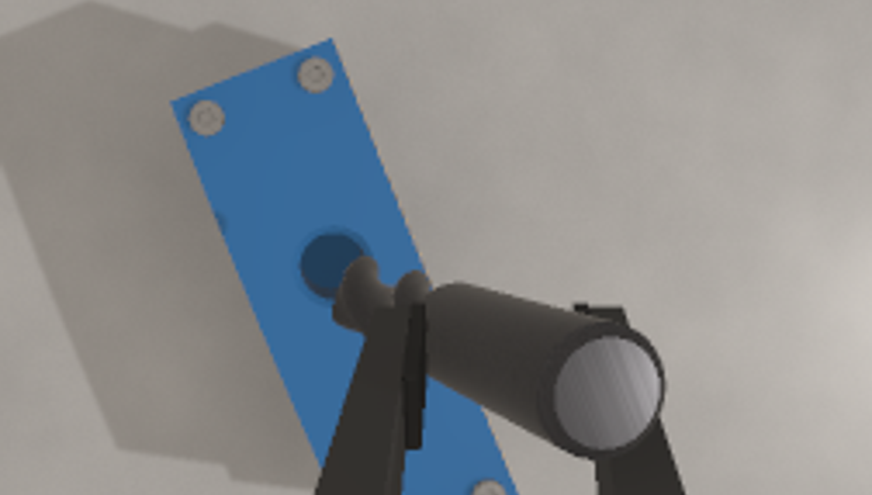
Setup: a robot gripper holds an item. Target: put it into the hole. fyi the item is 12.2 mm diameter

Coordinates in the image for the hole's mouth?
(333,266)
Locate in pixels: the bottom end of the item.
(355,291)
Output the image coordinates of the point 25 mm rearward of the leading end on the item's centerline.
(392,307)
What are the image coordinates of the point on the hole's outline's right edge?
(367,266)
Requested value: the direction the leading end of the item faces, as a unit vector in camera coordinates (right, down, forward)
[-0.32, 0.07, 0.94]
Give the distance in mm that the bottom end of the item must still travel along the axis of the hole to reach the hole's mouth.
Hard to tell when looking along the axis: about 18 to 42 mm. A side view would help.
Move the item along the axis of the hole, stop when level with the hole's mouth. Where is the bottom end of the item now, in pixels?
(347,274)
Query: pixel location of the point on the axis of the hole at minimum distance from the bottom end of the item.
(339,282)
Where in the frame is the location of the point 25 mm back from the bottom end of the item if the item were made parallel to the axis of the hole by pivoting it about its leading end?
(363,308)
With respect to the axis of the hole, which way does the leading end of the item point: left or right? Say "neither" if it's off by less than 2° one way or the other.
Left
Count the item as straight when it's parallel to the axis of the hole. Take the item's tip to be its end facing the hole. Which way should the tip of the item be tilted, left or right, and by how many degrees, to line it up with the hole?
Right, 10 degrees
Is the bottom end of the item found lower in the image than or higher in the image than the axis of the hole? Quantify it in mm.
1.5 mm lower
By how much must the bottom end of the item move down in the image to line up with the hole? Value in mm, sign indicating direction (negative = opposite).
-1.5
